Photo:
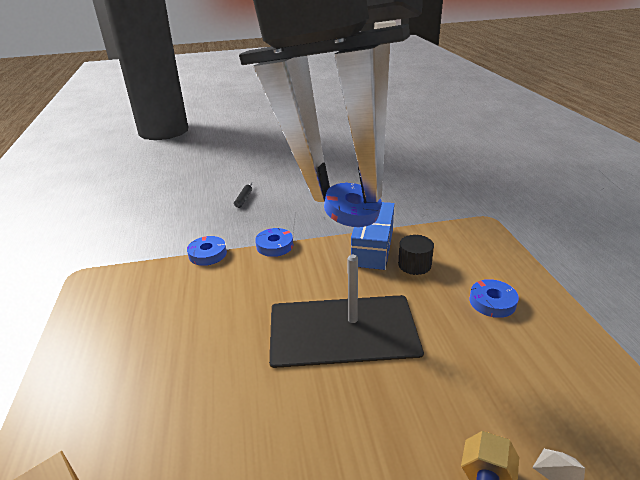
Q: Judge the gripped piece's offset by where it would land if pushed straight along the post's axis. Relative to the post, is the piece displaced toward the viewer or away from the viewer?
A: Toward the viewer
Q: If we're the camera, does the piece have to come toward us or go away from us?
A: away from us
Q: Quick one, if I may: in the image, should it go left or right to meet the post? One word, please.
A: right
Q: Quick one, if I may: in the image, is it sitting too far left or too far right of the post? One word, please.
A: left
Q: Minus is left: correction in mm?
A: 1.1 mm
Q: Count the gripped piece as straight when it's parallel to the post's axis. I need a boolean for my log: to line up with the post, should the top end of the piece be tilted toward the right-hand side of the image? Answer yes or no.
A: no
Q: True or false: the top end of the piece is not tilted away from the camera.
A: True
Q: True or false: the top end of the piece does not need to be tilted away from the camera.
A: False
